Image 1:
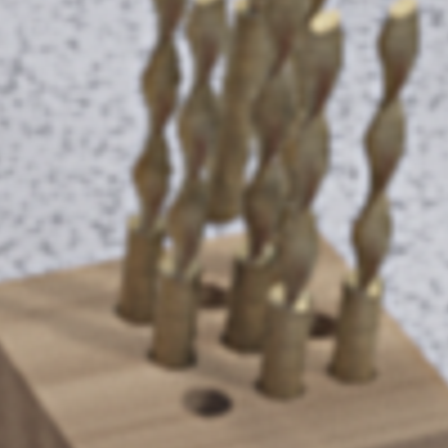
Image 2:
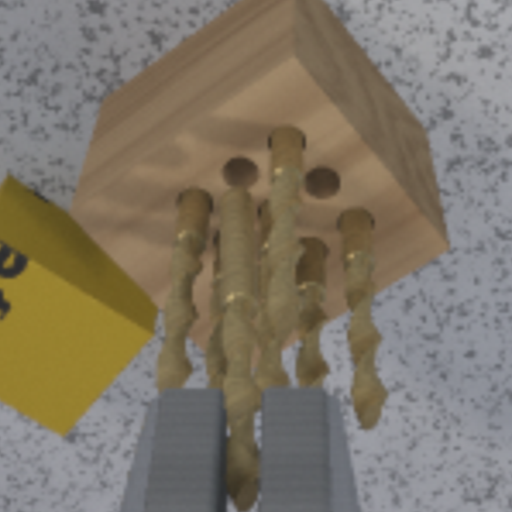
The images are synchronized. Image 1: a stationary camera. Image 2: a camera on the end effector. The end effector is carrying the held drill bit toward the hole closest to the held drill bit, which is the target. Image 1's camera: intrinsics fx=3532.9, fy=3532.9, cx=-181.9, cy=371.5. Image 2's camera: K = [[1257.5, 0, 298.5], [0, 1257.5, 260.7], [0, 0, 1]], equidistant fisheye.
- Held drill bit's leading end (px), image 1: (218, 217)
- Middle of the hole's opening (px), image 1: (209, 297)
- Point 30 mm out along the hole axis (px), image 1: (235, 63)
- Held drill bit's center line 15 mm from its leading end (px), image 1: (238, 100)
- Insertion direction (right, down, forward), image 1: [-0.02, 0.80, 0.60]
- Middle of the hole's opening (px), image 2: (240, 173)
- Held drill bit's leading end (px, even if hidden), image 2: (236, 200)
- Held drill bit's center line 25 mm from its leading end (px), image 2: (240, 301)
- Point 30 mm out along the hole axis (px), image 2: (232, 288)
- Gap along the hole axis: 9.8 mm
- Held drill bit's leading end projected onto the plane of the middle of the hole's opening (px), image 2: (239, 166)
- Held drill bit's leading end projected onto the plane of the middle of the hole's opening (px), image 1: (210, 290)
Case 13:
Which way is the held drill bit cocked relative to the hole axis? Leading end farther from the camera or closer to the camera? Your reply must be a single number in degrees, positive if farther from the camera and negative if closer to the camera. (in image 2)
1
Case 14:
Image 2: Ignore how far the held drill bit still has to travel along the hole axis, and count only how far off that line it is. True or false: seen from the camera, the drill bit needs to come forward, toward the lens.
False
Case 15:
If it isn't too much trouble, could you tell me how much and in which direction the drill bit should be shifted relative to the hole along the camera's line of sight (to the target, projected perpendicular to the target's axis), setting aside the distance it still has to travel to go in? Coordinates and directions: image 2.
1.1 mm away from the camera
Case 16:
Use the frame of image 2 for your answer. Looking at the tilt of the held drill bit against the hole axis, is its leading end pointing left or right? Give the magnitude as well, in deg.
3 degrees left
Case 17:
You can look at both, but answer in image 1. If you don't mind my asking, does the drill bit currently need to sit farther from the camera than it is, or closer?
closer
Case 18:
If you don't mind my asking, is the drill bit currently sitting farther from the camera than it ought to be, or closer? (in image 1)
farther
